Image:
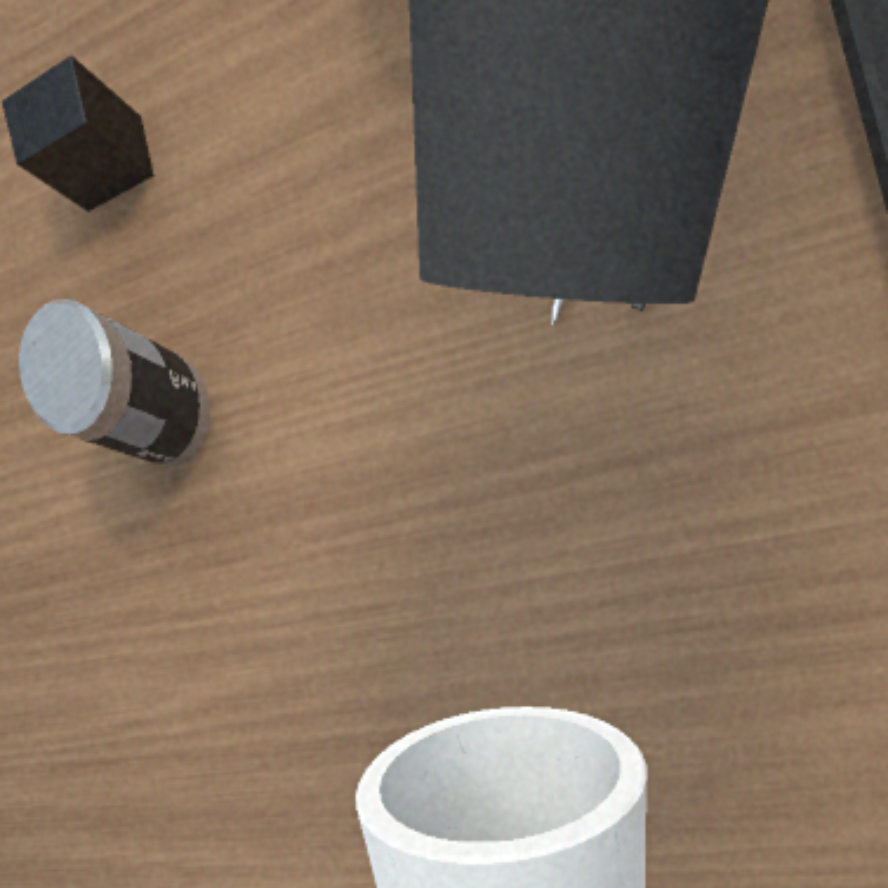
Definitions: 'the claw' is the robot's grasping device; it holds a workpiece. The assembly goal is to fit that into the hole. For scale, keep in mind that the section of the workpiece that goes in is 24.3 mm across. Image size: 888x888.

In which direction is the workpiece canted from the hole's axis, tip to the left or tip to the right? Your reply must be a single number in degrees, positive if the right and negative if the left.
-10

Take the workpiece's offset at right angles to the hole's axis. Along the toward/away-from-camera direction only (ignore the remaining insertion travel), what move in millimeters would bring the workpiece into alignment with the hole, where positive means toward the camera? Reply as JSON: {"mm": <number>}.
{"mm": 7.7}

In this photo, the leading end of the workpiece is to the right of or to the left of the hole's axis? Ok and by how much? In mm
Right, 8.8 mm

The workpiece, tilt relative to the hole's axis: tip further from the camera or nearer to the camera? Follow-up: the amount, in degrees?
Further, 3 degrees
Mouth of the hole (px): (498, 771)
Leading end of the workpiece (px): (556, 289)
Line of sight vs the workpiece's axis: 87 degrees
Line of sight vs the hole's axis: 60 degrees
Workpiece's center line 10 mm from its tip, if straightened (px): (548, 118)
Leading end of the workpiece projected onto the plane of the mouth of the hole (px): (578, 728)
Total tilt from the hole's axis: 11 degrees
